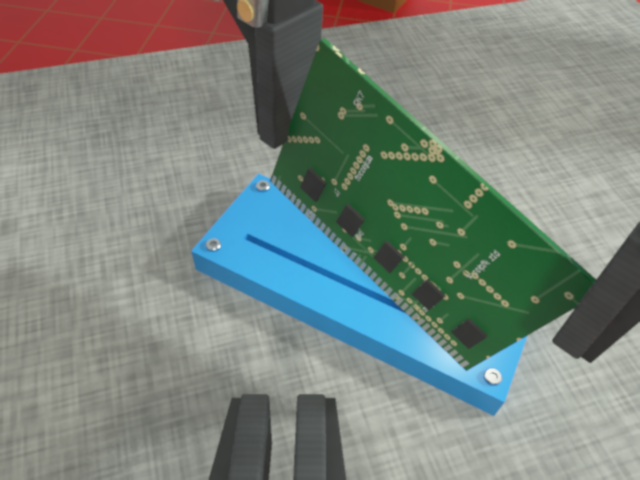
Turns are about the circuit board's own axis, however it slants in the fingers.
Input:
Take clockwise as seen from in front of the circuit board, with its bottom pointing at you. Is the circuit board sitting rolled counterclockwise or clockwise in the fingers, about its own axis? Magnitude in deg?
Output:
clockwise, 2°

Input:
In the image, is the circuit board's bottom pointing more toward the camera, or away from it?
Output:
away
